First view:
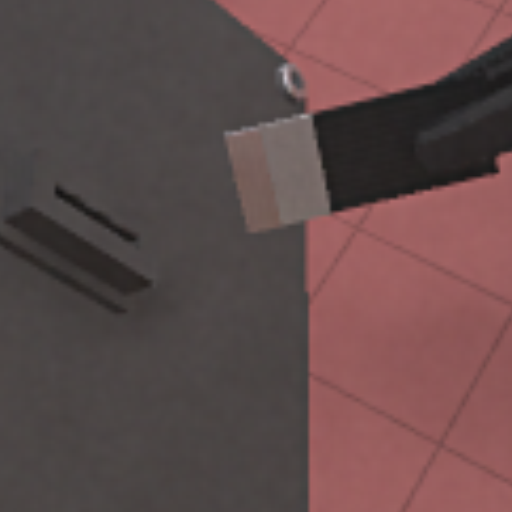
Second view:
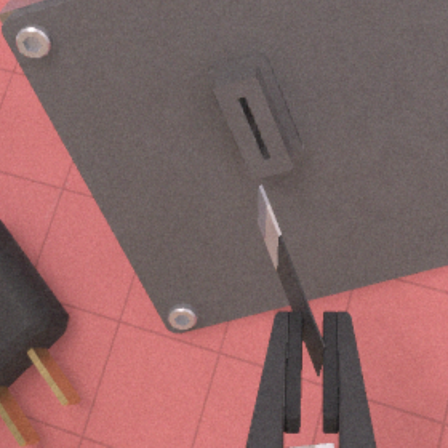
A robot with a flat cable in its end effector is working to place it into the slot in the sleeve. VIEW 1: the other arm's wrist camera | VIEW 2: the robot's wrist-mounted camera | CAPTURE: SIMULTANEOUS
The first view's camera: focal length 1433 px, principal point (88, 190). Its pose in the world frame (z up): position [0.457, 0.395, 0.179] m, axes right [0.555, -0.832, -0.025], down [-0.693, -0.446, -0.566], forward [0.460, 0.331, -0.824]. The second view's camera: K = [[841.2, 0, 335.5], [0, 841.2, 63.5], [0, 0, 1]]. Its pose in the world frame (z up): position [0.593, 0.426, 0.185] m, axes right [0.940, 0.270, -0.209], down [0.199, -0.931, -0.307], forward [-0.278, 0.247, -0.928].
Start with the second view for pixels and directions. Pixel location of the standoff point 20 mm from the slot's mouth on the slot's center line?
(246, 191)
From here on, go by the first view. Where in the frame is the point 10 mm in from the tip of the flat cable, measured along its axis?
(321, 164)
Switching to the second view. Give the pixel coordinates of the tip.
(259, 204)
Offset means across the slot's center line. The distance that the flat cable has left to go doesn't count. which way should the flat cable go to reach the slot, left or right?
left
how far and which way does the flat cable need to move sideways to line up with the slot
2.5 mm left
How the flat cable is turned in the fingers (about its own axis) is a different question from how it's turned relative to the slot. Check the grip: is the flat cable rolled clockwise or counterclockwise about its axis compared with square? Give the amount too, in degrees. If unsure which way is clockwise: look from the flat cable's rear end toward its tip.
4 degrees clockwise
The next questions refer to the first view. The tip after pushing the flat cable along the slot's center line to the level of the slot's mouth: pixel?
(128, 233)
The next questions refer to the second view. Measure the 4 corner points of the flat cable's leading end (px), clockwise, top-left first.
(258, 185), (262, 184), (260, 222), (257, 223)
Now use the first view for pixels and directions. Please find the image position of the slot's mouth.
(99, 216)
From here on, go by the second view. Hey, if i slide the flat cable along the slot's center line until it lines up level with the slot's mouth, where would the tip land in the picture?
(265, 151)
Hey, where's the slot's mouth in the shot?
(254, 130)
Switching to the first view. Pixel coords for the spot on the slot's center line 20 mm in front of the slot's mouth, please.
(226, 157)
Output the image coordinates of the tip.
(236, 185)
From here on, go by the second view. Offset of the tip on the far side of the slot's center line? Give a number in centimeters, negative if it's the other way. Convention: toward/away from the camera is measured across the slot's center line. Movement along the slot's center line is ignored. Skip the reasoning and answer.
0.46
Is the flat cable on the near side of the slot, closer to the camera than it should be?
No
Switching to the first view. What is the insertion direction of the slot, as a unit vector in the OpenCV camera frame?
[-0.72, 0.34, 0.61]
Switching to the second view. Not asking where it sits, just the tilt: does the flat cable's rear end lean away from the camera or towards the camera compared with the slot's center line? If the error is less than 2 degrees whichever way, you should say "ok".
away
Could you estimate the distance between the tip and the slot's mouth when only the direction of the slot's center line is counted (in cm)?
1.72
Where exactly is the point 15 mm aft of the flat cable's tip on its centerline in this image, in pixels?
(289, 279)
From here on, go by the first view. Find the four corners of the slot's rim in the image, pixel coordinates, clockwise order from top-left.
(57, 184), (140, 238), (139, 247), (56, 193)
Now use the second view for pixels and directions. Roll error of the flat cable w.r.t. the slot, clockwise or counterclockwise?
clockwise
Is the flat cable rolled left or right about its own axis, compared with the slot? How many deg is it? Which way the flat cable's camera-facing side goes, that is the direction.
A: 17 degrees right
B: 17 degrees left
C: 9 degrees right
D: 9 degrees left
A
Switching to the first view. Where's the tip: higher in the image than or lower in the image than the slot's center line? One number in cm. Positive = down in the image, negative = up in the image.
0.34
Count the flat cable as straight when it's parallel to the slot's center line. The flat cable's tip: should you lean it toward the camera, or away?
away
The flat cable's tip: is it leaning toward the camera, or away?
toward
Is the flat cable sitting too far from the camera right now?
Yes
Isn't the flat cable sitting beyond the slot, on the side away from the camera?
Yes
